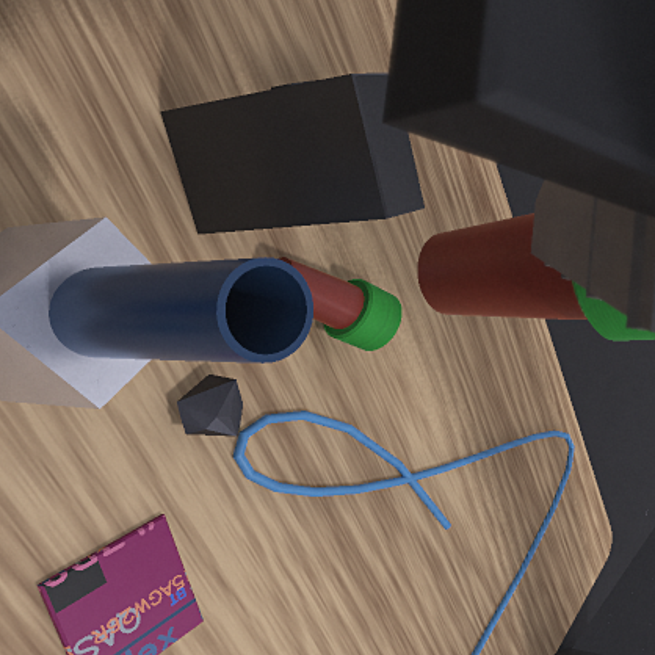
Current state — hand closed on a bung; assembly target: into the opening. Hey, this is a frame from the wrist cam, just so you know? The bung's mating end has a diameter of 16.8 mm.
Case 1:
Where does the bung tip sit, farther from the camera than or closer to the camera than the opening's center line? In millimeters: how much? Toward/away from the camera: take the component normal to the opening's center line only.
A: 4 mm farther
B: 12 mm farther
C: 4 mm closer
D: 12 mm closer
C
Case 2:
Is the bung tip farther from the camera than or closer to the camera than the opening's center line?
Closer
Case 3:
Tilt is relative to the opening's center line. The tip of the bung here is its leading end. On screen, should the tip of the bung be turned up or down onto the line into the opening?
up
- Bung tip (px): [446, 273]
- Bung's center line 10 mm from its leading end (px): [497, 269]
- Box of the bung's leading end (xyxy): [417, 233, 473, 314]
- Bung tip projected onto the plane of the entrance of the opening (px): [248, 281]
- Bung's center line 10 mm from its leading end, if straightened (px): [497, 271]
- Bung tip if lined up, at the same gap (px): [464, 307]
